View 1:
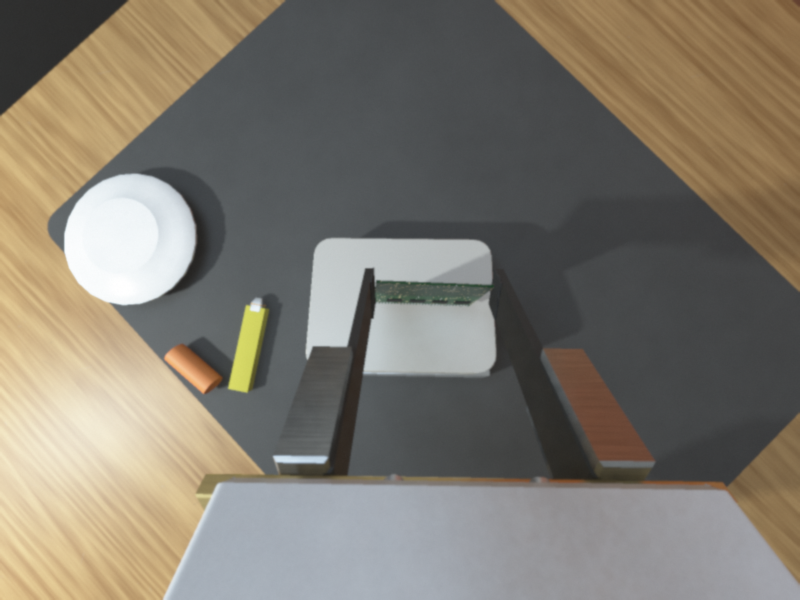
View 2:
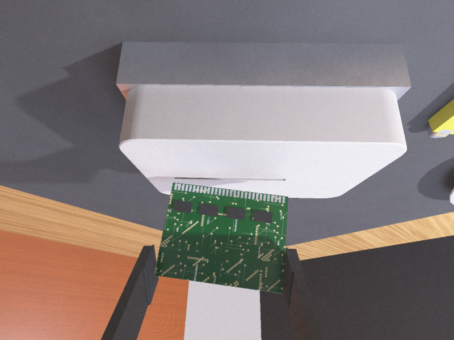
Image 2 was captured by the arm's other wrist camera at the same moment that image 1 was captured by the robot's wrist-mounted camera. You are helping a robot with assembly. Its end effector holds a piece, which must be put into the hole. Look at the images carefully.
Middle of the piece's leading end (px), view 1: (421, 303)
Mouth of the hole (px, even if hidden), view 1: (421, 296)
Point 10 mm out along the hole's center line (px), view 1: (422, 292)
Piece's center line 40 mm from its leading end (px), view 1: (433, 287)
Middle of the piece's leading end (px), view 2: (229, 189)
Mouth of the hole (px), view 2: (229, 179)
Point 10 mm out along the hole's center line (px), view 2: (229, 196)
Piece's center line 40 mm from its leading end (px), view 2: (219, 267)
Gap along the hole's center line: 8 mm
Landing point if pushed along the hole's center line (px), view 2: (230, 175)
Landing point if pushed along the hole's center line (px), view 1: (421, 306)
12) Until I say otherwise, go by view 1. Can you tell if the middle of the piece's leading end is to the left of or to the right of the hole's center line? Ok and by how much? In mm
0 mm
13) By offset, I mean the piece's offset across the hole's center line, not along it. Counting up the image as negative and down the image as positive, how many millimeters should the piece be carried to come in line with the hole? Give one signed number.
-7 mm
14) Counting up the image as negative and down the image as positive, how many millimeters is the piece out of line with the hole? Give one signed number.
+7 mm
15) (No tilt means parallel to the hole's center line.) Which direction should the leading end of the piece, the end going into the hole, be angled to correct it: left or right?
right
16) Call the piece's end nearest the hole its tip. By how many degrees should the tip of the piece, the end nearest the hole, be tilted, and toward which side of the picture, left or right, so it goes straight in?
6° to the right
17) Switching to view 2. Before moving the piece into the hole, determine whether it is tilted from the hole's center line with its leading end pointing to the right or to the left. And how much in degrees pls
Right, 6 degrees
